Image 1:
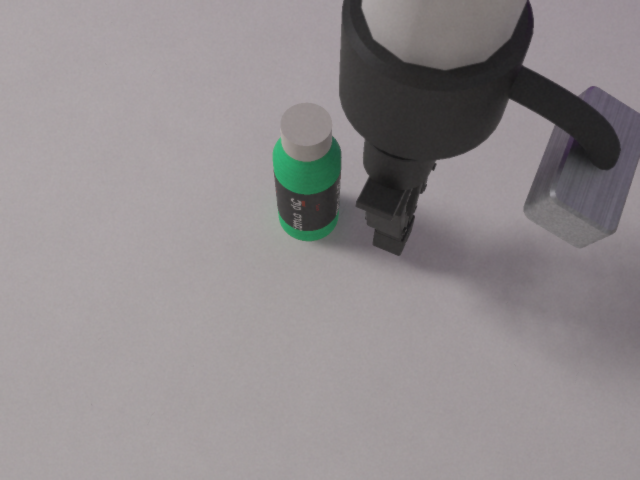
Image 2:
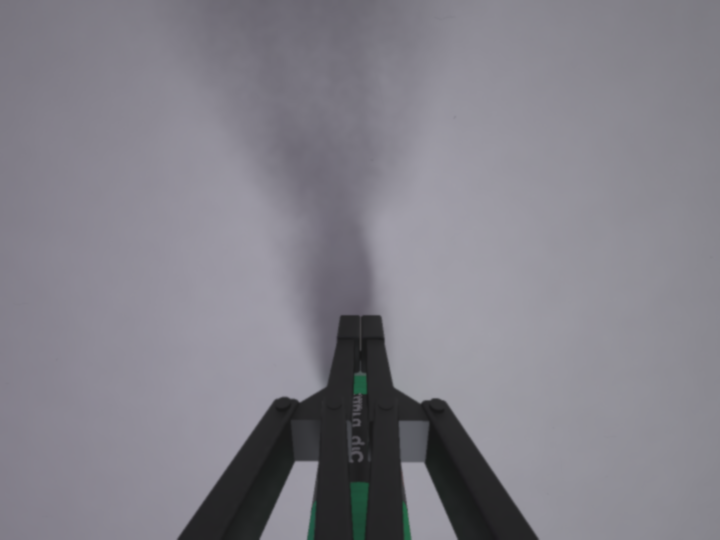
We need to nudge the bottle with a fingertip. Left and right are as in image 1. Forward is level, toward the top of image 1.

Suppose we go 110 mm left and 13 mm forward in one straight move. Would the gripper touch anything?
Yes
